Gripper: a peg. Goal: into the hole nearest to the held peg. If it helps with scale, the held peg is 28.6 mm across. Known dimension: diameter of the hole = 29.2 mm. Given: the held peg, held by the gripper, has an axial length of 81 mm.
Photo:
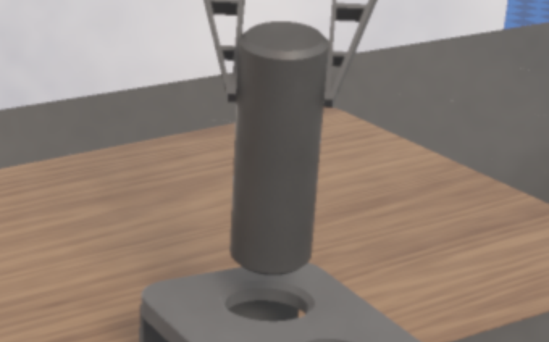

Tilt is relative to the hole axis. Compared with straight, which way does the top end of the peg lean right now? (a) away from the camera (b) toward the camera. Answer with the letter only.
b

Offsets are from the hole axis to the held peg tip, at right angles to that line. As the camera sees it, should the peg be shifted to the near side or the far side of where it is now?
the near side
